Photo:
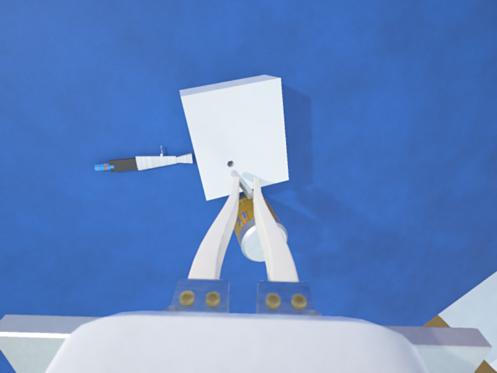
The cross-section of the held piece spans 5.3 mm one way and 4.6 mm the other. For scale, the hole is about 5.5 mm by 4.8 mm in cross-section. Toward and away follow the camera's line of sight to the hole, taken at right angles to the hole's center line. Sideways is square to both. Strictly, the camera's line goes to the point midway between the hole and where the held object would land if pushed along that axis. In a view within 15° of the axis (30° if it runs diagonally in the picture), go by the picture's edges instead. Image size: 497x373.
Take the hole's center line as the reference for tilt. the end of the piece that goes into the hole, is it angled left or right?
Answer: left
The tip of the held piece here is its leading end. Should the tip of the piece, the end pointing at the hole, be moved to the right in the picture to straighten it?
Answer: Yes
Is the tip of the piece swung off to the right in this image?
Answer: No.
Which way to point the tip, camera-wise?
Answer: Away from the camera.
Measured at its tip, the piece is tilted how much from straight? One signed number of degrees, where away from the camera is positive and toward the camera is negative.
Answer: -4°
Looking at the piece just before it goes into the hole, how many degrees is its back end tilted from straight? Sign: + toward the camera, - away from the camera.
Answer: -4°
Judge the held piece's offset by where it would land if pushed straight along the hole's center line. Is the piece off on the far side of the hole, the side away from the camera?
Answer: Yes
